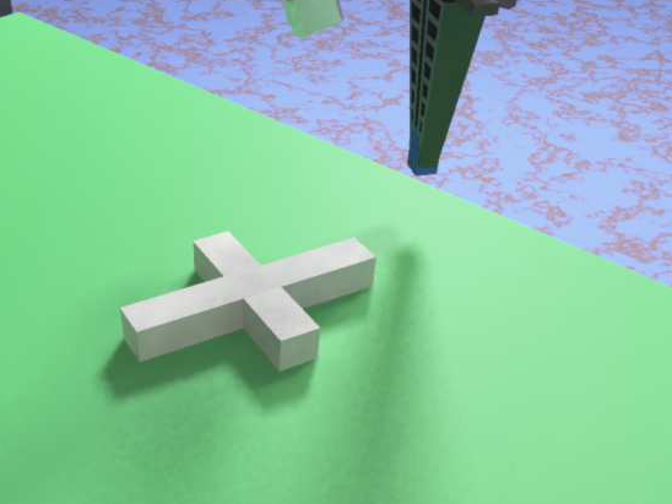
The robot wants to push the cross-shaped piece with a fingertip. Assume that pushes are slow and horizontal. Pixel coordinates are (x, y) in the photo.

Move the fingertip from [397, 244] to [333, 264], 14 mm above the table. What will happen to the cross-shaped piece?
It slides along with almost no turn.
